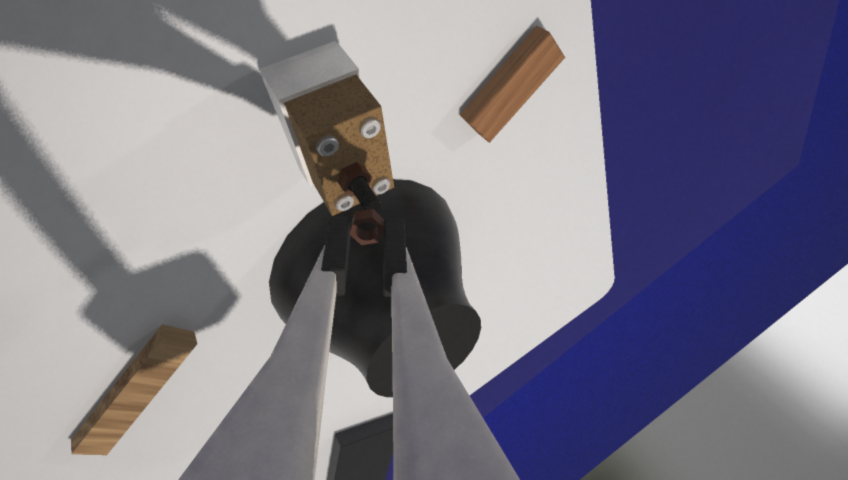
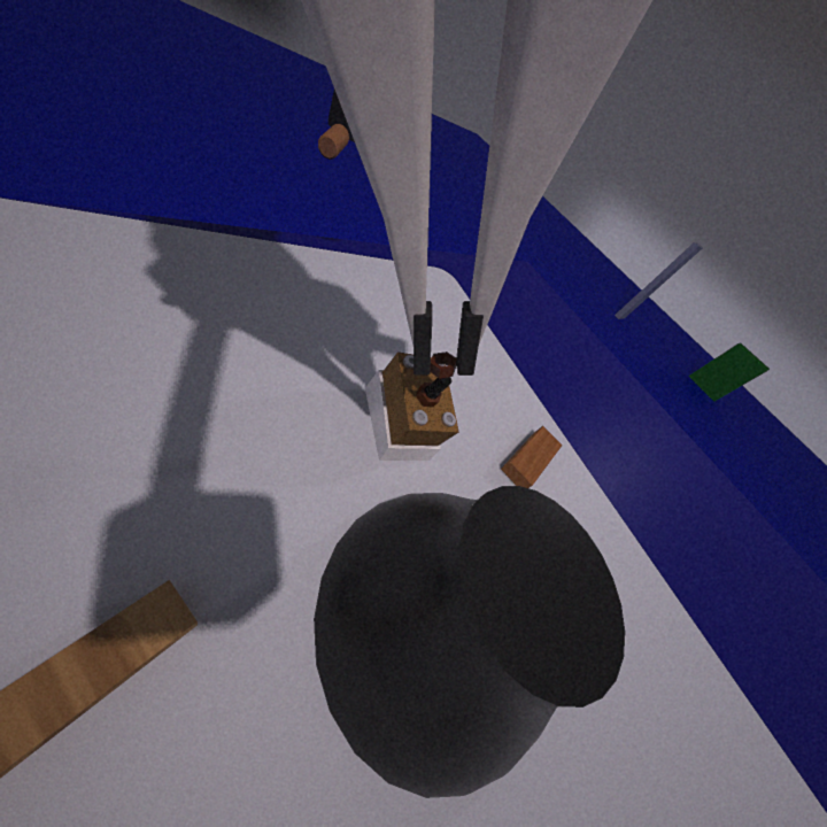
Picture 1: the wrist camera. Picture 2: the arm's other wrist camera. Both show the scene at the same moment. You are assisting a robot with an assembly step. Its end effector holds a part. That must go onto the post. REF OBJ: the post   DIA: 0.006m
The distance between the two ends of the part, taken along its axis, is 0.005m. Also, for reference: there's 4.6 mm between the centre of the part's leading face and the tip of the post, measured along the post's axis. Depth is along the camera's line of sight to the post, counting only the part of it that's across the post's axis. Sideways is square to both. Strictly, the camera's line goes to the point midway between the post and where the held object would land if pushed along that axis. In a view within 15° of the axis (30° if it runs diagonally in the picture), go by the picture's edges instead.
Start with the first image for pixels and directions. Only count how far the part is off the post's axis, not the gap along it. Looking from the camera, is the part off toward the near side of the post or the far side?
Near side
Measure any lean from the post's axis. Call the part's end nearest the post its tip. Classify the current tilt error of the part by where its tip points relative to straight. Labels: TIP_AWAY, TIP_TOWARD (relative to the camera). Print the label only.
TIP_AWAY
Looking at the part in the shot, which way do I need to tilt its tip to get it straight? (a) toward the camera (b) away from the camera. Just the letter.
a
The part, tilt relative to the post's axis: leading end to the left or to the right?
Right
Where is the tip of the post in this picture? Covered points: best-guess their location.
(373, 208)
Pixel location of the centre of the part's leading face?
(367, 222)
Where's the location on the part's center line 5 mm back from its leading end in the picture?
(366, 231)
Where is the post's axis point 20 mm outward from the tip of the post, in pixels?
(402, 252)
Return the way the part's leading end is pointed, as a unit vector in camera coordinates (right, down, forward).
[-0.06, -0.59, 0.81]
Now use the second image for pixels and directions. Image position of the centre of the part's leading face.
(442, 370)
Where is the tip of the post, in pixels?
(446, 378)
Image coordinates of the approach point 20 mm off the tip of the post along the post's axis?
(475, 352)
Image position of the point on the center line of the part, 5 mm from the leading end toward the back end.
(443, 360)
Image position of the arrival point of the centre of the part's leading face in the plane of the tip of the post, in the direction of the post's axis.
(436, 375)
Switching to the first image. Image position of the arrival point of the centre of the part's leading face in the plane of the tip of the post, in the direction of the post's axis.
(361, 212)
